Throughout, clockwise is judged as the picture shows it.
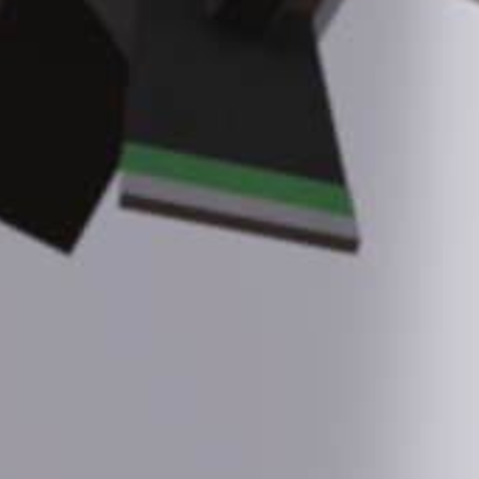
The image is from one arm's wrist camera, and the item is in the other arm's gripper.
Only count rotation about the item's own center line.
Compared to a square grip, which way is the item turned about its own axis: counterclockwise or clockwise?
counterclockwise
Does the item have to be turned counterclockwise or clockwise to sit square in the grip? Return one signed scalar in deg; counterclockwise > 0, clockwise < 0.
-17
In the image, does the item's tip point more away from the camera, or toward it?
toward
